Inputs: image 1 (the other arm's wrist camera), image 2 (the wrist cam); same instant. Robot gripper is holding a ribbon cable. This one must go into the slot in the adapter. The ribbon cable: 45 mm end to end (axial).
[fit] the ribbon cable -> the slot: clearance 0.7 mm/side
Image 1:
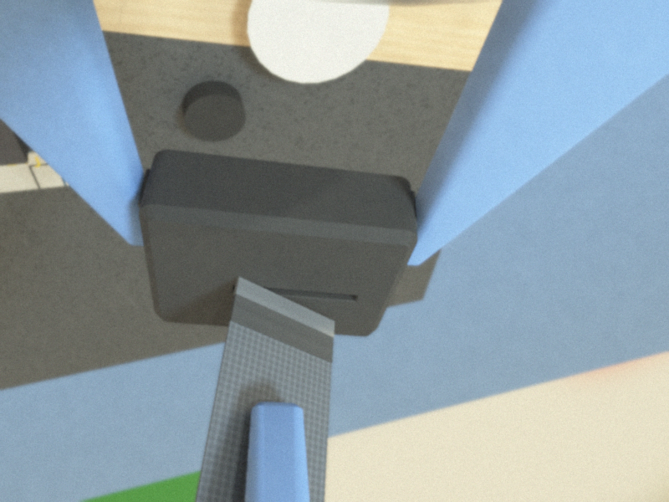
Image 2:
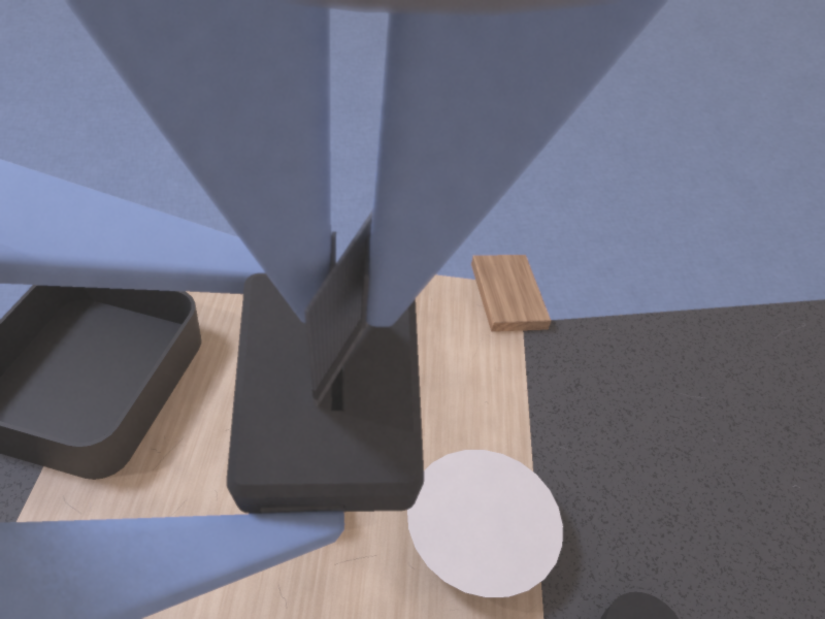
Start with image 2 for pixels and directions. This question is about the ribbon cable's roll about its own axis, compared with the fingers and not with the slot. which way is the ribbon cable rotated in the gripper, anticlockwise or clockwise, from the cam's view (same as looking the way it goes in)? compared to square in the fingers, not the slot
clockwise
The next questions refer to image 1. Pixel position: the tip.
(288, 301)
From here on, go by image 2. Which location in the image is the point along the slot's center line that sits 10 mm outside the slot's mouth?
(337, 332)
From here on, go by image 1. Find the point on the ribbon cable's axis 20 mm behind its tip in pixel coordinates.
(277, 391)
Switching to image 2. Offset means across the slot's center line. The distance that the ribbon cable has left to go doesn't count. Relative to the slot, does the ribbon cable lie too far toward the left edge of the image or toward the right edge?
It lies too far toward the right edge.
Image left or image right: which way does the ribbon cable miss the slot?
Image right
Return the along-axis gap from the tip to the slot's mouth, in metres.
0.0008 m
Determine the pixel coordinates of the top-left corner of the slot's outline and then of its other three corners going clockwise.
(333, 300), (343, 301), (342, 410), (331, 410)
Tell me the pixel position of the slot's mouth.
(337, 353)
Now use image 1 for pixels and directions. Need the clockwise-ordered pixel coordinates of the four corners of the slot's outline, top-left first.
(232, 285), (357, 296), (355, 301), (232, 291)
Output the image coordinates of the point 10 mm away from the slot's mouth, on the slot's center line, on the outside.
(293, 336)
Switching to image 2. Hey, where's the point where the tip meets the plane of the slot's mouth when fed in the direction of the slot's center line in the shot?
(345, 358)
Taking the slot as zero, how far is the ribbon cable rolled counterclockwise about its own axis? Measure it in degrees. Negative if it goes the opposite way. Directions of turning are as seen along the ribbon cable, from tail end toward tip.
-29.6
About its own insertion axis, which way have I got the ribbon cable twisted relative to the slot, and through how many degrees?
Clockwise, through 29.6 degrees.
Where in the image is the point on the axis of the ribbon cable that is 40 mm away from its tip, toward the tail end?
(347, 265)
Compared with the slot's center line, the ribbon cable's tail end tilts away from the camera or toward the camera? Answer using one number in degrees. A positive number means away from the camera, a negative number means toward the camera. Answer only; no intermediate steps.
-3.3
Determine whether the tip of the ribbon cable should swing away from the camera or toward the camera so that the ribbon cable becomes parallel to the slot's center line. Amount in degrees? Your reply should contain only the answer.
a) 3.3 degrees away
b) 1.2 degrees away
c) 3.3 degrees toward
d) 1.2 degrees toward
c
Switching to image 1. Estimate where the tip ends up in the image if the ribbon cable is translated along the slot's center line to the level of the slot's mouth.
(288, 297)
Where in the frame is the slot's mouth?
(295, 293)
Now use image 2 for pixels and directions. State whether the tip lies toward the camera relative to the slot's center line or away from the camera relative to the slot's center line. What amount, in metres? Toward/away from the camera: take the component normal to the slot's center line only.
Toward, 0.0013 m
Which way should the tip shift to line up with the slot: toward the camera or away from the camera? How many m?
Away, 0.0013 m
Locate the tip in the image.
(345, 357)
